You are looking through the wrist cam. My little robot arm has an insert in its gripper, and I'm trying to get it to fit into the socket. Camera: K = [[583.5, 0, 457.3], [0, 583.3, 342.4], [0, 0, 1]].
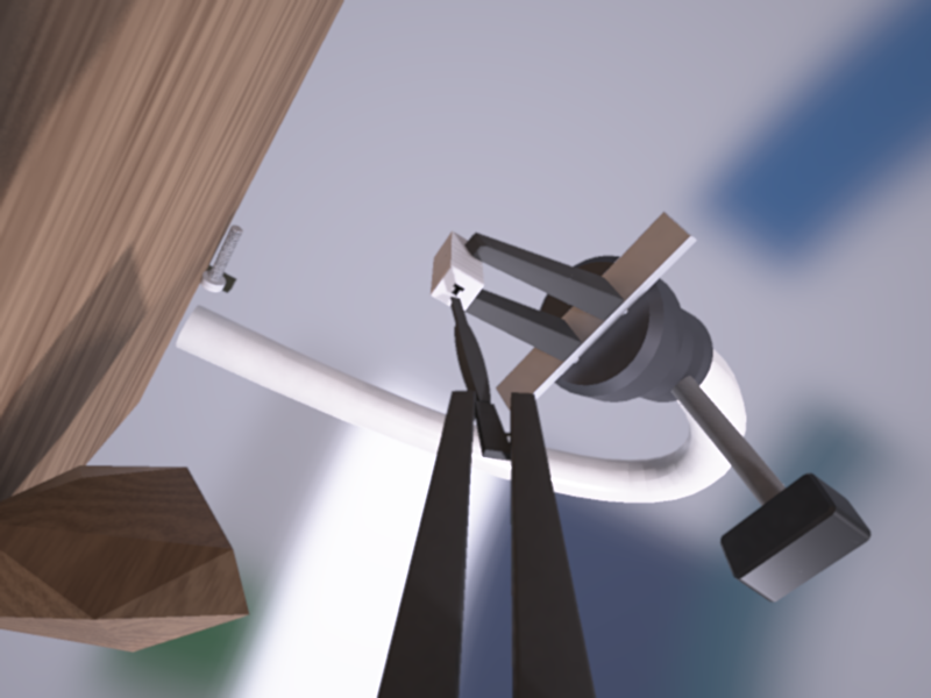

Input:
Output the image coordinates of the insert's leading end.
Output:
(453, 300)
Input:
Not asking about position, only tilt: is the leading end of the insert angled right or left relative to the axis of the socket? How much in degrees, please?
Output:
Left, 9.5°
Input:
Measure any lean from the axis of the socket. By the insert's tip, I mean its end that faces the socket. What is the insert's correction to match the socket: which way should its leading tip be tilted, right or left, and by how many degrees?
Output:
Right, 9.5 degrees
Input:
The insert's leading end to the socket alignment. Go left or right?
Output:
Right
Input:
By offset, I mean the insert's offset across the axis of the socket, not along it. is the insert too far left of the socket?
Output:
yes
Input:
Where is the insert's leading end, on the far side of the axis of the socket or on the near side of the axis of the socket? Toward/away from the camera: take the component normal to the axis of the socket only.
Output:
Far side
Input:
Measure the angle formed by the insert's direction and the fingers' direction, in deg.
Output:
12.9°
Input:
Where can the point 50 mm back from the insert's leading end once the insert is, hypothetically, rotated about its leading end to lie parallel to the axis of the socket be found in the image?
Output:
(452, 385)
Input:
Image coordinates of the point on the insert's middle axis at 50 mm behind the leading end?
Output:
(481, 396)
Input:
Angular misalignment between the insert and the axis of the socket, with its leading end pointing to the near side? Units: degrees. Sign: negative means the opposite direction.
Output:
5.2
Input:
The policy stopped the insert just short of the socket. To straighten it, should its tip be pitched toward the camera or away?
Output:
Its tip should be pitched away from the camera.
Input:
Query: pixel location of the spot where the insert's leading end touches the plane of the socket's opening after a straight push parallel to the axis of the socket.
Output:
(453, 296)
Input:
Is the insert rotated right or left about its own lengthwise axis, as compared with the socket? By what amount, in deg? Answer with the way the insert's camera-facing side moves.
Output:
Can't tell exactly from this view: somewhere between 19.0° left and 11.0° right. A closer look or another angle would help.
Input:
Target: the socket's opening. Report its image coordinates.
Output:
(457, 290)
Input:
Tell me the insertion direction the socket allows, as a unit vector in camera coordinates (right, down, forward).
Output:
[0.00, -0.54, 0.84]
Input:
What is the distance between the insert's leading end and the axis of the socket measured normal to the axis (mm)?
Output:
3 mm
